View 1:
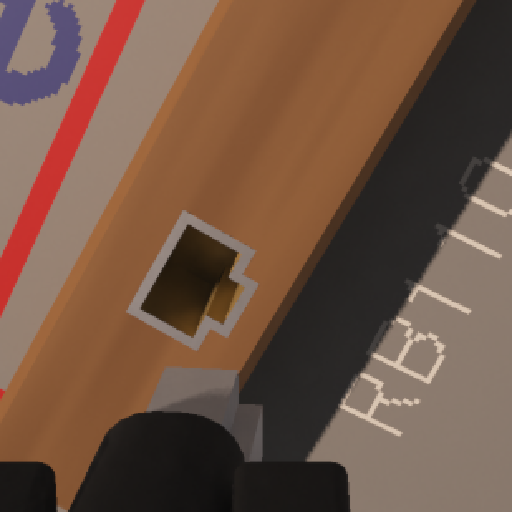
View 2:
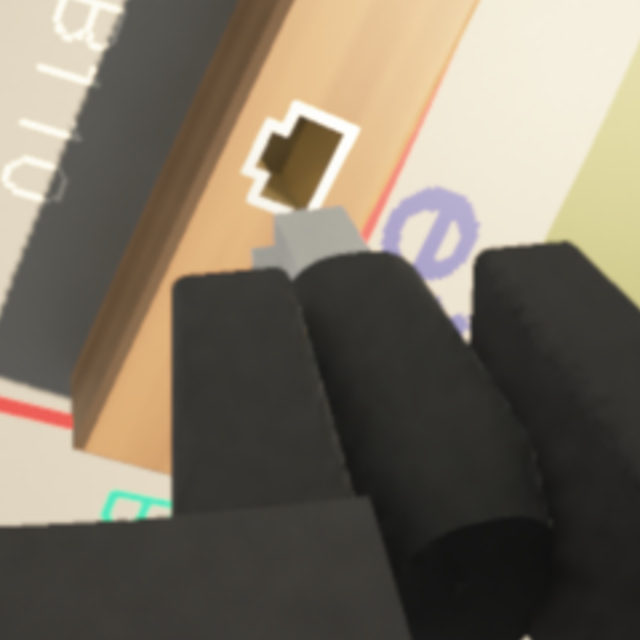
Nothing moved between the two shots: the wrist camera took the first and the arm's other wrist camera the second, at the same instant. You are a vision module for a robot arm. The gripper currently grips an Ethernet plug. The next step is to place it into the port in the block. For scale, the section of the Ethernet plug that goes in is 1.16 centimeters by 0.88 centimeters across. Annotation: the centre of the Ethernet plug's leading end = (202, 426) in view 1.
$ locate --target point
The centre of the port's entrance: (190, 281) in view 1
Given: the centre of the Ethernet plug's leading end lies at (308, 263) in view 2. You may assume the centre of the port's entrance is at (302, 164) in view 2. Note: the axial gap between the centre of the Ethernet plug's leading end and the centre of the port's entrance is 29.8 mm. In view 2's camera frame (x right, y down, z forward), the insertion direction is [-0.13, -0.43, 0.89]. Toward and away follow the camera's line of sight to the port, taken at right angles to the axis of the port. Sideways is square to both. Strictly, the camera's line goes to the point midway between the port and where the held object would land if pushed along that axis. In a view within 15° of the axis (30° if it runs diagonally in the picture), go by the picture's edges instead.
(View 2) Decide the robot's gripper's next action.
Turn the Ethernet plug 29 degrees clockwise, as seen from its back end. Move the Ethernet plug 6.7 mm to the right and 0.8 mm toward the bottom of the picture. Then push it straight in.
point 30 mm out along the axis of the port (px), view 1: (130, 410)
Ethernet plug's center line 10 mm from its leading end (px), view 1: (183, 483)
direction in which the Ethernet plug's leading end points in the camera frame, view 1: [0.08, -0.19, 0.98]
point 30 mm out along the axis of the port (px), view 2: (375, 267)
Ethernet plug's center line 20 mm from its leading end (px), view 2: (366, 384)
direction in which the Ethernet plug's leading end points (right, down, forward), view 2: [-0.12, -0.47, 0.88]
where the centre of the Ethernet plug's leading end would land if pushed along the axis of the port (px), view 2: (250, 160)
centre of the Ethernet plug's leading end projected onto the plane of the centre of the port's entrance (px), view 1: (247, 294)
